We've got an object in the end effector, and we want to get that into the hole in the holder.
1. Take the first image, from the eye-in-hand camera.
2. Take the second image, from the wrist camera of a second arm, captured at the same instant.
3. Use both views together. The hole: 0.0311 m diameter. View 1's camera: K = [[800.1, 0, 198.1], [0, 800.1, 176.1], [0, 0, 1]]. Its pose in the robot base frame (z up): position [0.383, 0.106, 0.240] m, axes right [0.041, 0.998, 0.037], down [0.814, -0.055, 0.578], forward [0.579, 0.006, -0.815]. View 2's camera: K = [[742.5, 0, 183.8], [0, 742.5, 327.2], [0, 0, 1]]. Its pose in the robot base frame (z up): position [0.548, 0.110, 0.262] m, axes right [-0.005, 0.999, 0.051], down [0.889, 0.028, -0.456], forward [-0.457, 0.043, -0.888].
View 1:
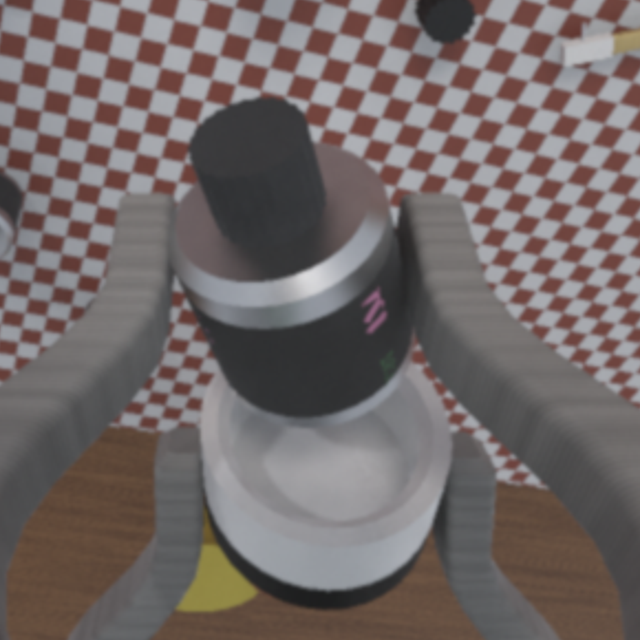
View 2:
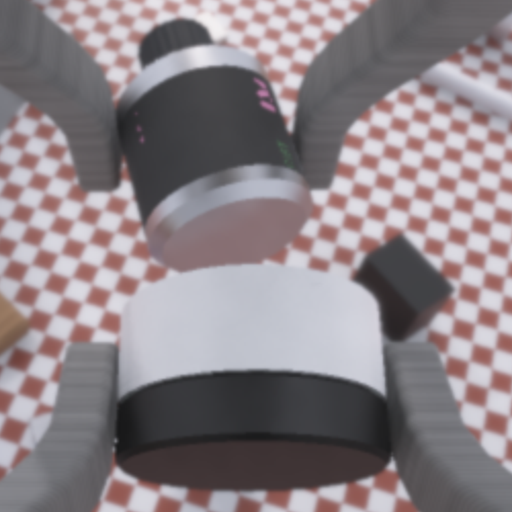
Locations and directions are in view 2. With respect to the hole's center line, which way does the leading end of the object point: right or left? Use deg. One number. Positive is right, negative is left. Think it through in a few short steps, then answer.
Leading end at (234, 239)
30 mm back along its center line: (191, 101)
If it were straight, that would be at (232, 97)
The difference has a component of 40.7 px left
At about 5.36 px/mm, that's 40.7 / 5.36 = 7.6 mm
Its back end leans asin(7.6 / 30) = 15° that way, so its leading end points right
So: 15
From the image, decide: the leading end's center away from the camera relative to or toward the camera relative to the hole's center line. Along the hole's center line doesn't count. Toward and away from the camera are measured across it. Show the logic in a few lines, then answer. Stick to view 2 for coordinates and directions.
View 2: leading end at (234, 239), hole at (247, 320)
View 1: leading end at (317, 347), hole at (323, 422)
Let g be the gap along the axis, d the offset away from view 2's camera, and s the offset to the right in view 2
s ≈ -2.0 mm
In view 2 it looks 14.1 mm out along the axis: 0.93 g - 0.38 d = 14.1
In view 1 it looks 10.8 mm out along the axis: 0.54 g + 0.84 d + 0.11 s = 10.8
Solving: g = 16.3 mm, d = 2.7 mm
So: away
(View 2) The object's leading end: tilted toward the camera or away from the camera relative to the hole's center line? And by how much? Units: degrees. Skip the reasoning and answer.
away, 1°
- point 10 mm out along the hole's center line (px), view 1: (328, 387)
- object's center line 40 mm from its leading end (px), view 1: (252, 154)
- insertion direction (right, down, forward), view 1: [0.04, 0.75, 0.66]
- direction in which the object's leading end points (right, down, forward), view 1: [0.29, 0.72, 0.63]
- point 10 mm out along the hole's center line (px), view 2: (246, 264)
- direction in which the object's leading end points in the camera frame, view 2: [0.24, 0.90, -0.36]
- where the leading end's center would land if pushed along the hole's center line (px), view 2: (235, 327)
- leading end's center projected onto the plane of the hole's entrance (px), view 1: (311, 407)
